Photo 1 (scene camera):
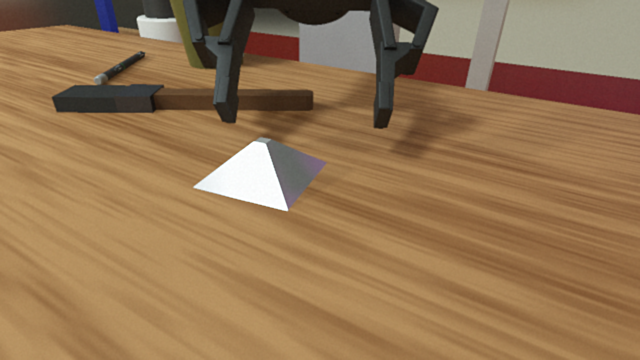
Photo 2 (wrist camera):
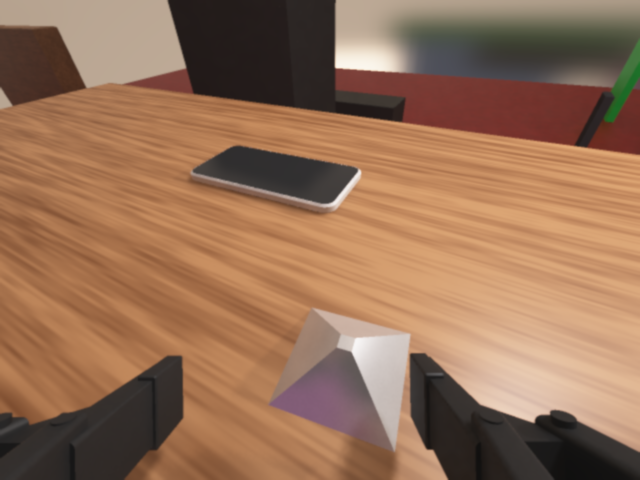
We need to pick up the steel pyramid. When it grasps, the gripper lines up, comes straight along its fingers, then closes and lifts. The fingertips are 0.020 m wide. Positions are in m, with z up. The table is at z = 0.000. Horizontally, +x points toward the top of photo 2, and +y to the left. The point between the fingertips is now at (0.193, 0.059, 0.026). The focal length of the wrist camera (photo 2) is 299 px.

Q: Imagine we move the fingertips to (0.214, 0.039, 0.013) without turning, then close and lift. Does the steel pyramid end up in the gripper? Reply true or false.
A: false

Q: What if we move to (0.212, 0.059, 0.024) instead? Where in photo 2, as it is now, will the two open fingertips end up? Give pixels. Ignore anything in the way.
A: (201, 344) and (398, 342)

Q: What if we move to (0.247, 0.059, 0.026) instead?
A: (221, 276) and (384, 274)

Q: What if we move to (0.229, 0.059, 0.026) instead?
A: (211, 306) and (391, 303)

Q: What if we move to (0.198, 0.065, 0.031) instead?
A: (166, 368) and (392, 366)
